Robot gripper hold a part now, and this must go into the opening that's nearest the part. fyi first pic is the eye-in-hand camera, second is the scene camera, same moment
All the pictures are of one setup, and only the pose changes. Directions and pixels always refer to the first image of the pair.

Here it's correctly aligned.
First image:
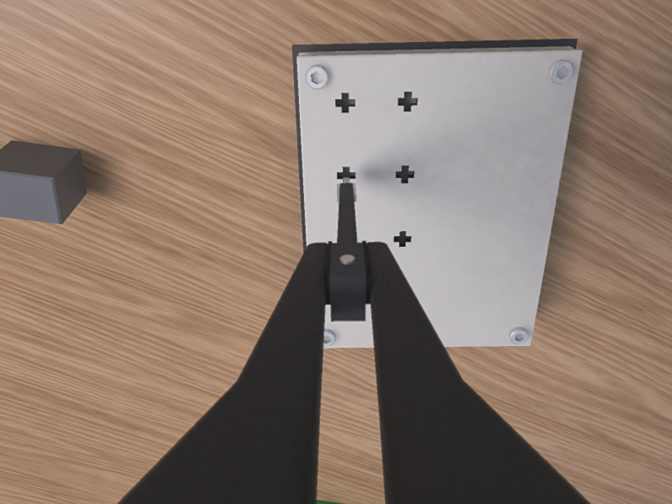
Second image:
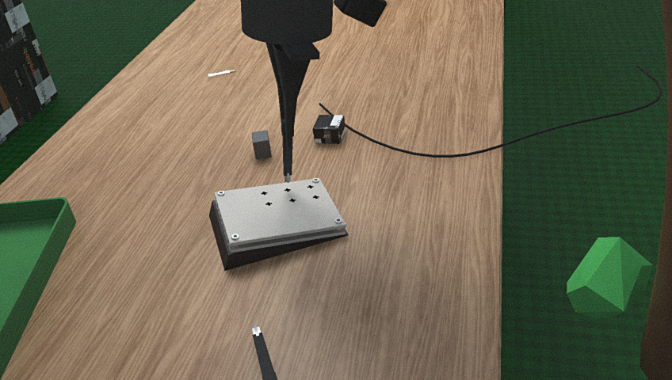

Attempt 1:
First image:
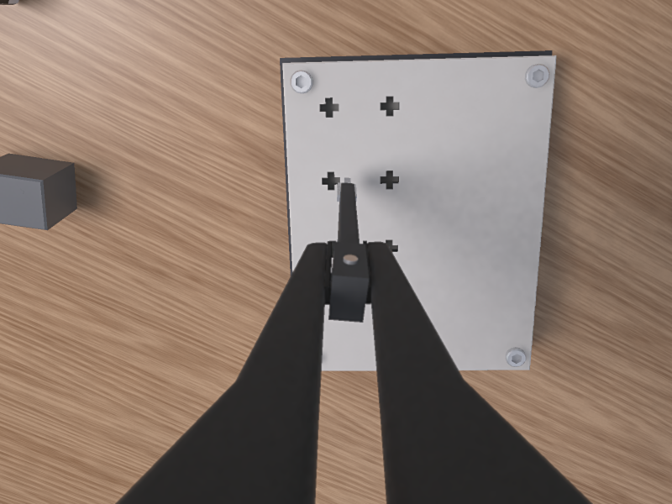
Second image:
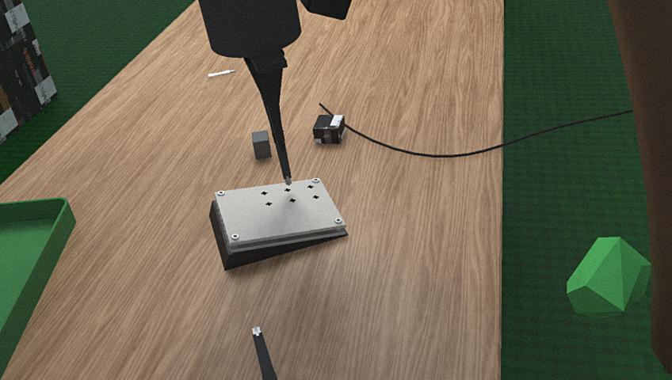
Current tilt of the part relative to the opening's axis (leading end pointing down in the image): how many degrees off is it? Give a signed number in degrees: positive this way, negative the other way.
-11
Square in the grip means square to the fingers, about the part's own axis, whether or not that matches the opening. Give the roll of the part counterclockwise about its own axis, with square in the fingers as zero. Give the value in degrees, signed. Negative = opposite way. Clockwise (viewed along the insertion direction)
-6
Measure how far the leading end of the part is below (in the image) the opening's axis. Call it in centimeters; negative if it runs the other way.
0.0
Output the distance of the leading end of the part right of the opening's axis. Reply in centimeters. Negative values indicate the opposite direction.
0.5
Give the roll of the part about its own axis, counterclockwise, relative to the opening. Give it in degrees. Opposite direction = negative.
-7
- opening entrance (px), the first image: (331, 181)
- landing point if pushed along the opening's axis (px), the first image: (347, 181)
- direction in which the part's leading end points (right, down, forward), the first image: [0.01, -0.45, 0.89]
